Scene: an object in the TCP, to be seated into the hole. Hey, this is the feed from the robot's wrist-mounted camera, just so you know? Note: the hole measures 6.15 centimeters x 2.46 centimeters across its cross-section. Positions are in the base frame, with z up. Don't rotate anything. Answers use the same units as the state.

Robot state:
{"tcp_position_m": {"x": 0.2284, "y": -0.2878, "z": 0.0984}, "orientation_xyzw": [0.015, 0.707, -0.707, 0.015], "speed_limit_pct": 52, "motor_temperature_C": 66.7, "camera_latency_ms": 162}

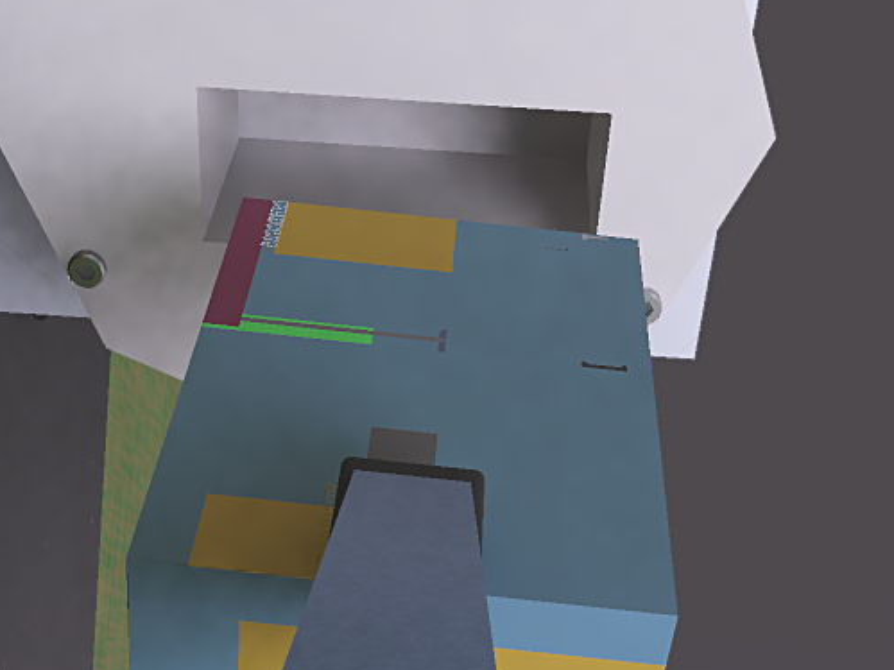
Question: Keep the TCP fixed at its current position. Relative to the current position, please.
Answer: {"x": 0.0000, "y": 0.0000, "z": 0.0000}
